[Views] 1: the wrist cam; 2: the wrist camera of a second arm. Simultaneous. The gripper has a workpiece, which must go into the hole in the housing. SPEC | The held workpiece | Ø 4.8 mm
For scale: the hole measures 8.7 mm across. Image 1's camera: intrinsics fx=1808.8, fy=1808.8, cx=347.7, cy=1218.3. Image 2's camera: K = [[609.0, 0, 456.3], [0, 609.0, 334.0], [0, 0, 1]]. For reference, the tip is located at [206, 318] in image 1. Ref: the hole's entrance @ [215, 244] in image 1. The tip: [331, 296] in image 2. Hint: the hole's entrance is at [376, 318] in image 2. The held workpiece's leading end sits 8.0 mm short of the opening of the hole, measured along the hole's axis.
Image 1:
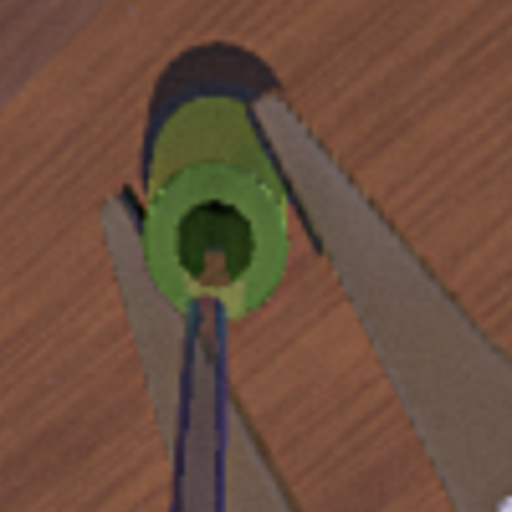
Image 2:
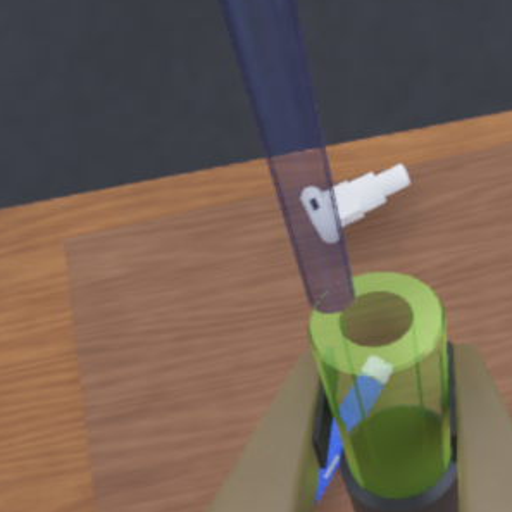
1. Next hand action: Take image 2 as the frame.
Shift the workpiece 4 mm right and 3 mm to the far side. Then slide it straight in.
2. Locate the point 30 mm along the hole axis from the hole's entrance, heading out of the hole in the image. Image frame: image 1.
[211, 333]
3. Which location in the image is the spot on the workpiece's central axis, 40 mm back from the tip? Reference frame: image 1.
[200, 456]
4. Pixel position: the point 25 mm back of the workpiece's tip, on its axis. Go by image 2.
[270, 50]
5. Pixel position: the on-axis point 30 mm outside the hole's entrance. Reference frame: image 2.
[331, 63]
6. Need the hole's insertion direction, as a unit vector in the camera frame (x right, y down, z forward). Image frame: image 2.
[0.01, 0.64, 0.77]
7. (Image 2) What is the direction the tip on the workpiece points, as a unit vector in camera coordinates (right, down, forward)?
[0.01, 0.64, 0.77]
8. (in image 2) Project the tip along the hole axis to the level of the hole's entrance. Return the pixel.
[344, 345]
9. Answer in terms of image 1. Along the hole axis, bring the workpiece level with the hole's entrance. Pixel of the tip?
[207, 295]
